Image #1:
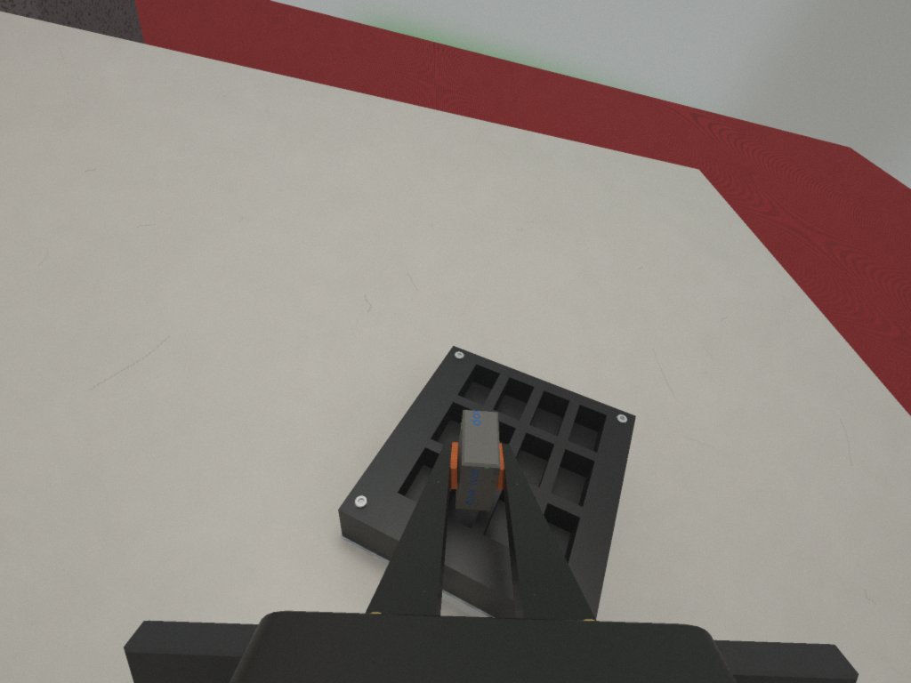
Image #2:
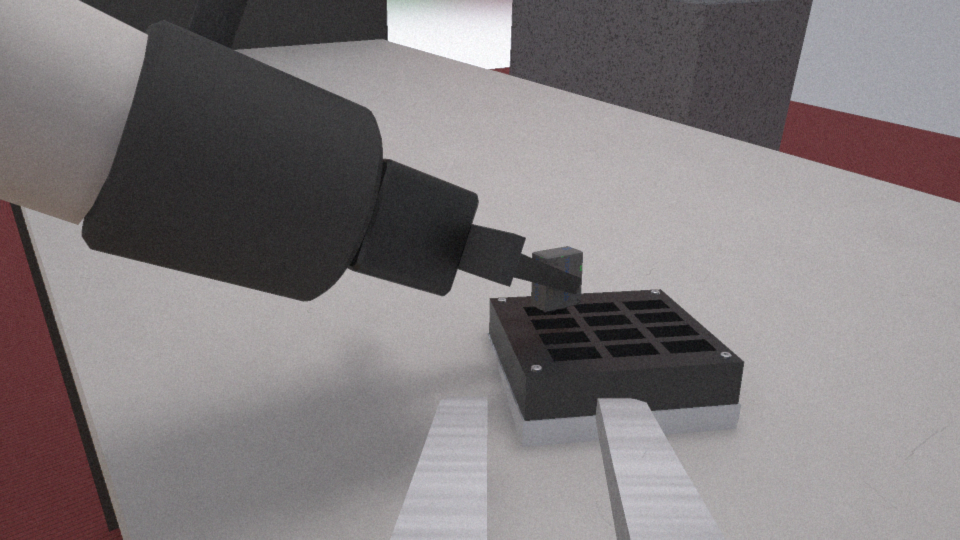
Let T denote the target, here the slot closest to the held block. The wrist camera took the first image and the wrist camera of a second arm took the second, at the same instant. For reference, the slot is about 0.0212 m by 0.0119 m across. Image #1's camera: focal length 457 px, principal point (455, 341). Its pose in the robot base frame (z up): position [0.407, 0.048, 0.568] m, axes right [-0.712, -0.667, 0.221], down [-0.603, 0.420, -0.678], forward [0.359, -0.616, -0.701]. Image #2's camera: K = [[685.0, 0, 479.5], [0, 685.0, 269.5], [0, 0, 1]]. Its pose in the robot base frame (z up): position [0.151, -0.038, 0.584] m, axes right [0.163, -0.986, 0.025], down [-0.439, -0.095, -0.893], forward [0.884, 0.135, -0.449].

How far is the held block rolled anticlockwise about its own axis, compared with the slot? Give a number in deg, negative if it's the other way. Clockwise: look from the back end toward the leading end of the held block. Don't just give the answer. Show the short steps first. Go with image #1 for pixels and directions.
Across its leading end, its midline runs from (458, 481) to (487, 483)
Matched to the slot, that would run from (459, 476) to (486, 488)
So it's rolled about 23° anticlockwise
Answer: 23
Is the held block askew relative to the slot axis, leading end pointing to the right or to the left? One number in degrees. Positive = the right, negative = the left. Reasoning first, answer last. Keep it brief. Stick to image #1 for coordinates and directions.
Leading end at (472, 482)
20 mm back along its center line: (479, 447)
If it were straight, that would be at (480, 448)
The difference has a component of 1.9 px to the left
At about 3.26 px/mm, that's 1.9 / 3.26 = 0.6 mm
Its back end leans asin(0.6 / 20) = 2° that way, so its leading end points to the right
Answer: 2
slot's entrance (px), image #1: (467, 495)
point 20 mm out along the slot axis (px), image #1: (474, 463)
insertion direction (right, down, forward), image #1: [-0.10, 0.73, 0.67]
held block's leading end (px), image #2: (555, 305)
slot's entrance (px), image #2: (555, 323)
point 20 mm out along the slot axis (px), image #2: (556, 283)
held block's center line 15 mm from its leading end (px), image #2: (556, 274)
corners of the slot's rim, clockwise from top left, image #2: (530, 319), (573, 317), (580, 327), (535, 329)
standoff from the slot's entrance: 9.5 mm
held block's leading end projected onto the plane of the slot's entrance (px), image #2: (555, 324)
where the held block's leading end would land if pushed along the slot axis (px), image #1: (469, 496)
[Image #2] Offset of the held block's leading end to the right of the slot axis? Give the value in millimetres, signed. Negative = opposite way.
0.1
